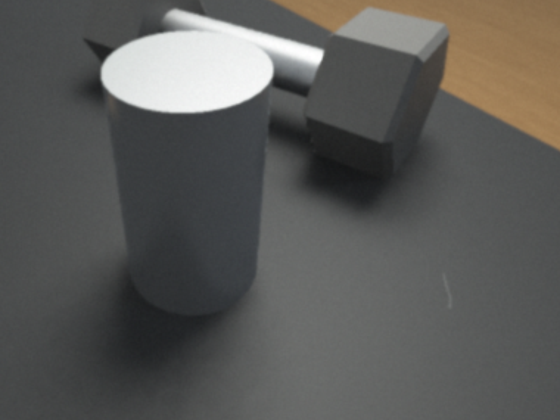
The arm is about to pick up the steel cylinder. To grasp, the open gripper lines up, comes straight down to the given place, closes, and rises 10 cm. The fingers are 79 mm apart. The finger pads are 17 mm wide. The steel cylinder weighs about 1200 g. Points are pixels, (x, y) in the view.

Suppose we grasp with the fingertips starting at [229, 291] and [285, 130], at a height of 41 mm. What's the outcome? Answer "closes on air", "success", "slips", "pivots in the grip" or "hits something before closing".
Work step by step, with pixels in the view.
Way in: clear.
The fingers overlap it by 42 mm from their tips.
They meet a corner or a slope.
That's too steep for friction to hold.
Answer: slips
